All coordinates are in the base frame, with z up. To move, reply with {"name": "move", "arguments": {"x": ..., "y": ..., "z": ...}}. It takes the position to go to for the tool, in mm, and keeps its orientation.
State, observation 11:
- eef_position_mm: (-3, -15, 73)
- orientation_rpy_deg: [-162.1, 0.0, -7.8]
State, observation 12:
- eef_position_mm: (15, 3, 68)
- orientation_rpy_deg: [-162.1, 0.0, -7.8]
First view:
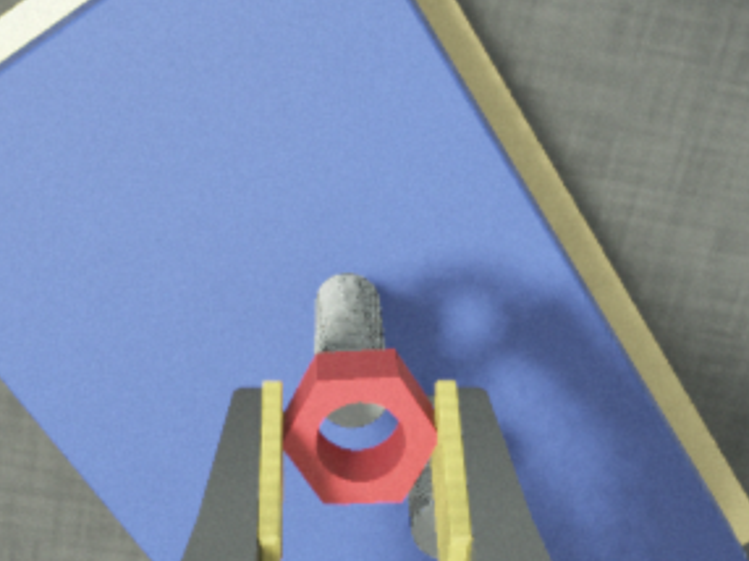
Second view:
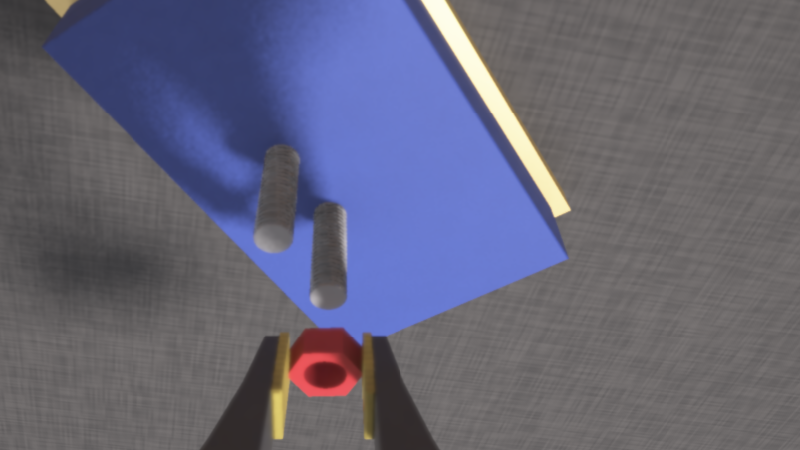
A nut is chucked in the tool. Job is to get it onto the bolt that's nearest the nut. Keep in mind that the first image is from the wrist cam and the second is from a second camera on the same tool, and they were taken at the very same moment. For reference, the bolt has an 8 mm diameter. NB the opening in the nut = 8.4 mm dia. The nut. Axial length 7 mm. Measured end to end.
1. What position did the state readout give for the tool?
(15, 3, 68)
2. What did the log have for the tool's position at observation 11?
(-3, -15, 73)
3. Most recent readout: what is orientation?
[-162.1, 0.0, -7.8]
